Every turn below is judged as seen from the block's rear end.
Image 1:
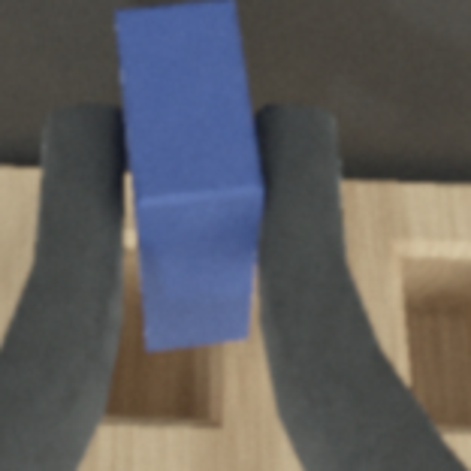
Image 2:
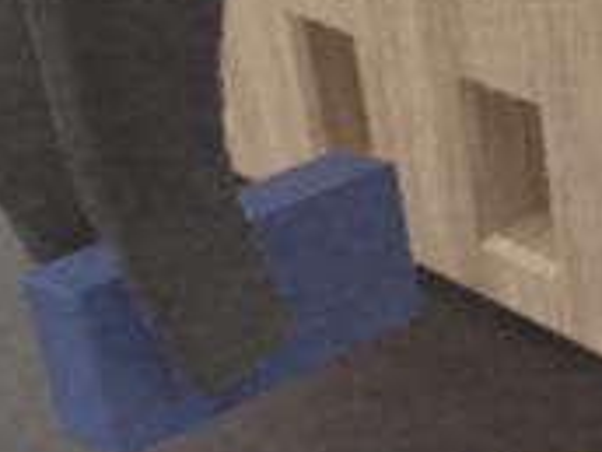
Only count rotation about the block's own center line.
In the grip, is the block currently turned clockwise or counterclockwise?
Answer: Counterclockwise
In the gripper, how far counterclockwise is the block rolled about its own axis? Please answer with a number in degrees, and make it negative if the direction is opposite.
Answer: +7
